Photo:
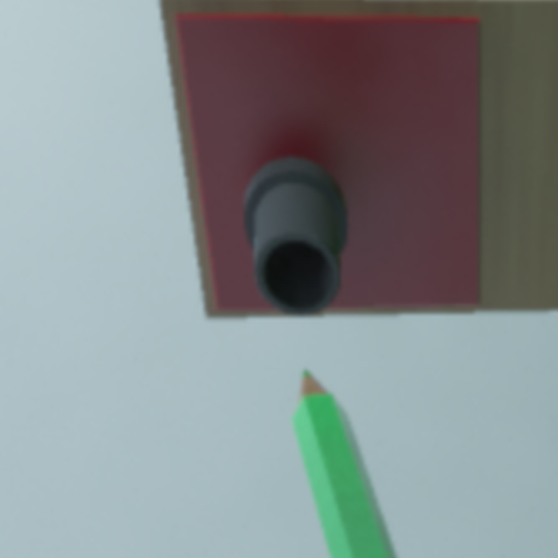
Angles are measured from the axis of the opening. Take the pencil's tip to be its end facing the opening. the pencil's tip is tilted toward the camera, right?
yes
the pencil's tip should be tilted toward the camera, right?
no
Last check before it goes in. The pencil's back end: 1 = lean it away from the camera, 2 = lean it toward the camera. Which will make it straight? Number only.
2
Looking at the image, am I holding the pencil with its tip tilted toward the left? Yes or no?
Yes
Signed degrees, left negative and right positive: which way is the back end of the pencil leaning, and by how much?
+7°
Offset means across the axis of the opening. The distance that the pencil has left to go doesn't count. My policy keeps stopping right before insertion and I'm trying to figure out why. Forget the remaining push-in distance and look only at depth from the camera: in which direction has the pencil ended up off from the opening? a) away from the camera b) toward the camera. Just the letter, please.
a
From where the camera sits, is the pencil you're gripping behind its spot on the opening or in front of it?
Behind
